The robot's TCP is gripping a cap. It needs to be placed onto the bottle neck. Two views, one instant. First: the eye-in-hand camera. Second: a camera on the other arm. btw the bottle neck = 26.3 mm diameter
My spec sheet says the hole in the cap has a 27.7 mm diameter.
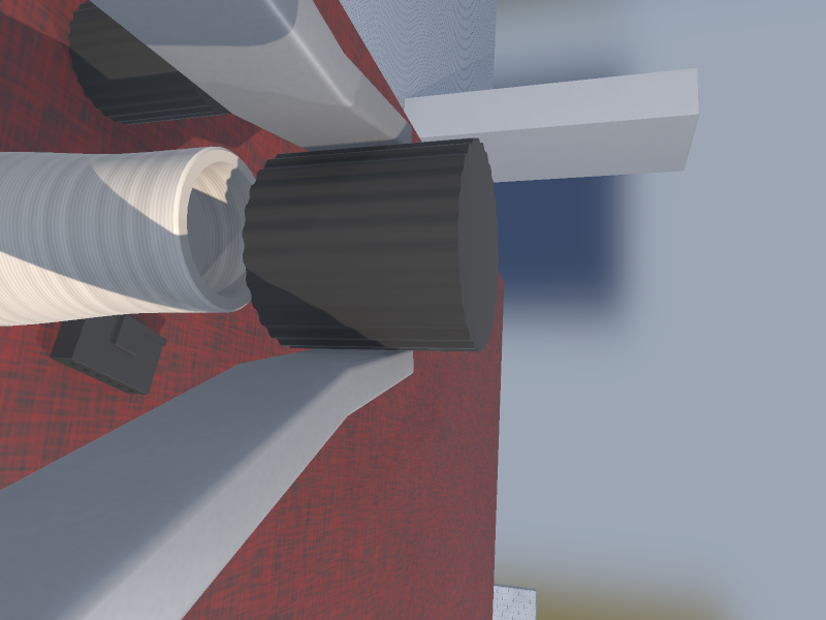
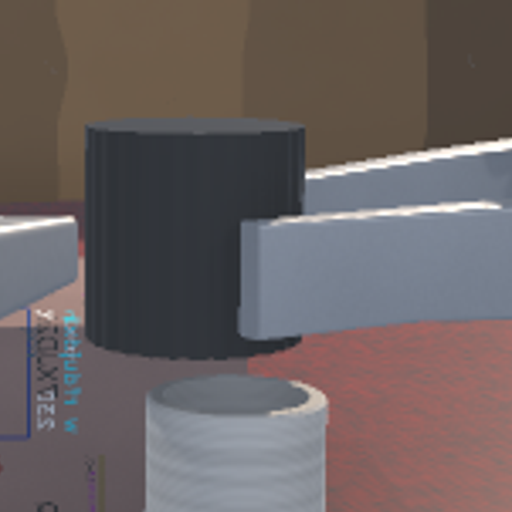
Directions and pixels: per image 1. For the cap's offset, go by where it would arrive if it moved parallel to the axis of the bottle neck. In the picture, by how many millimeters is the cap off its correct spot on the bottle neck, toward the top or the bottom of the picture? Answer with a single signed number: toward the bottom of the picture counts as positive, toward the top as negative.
+4 mm

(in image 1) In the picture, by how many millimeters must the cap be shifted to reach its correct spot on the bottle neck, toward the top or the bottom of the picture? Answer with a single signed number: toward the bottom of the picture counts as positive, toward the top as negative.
-4 mm

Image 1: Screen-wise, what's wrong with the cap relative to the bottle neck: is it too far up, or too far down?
It's too far down on the screen.

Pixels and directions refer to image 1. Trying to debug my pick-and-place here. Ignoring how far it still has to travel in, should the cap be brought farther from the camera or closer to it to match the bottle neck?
Closer

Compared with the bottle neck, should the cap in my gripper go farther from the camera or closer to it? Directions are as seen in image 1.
It should go closer to the camera.

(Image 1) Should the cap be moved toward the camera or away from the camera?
toward the camera
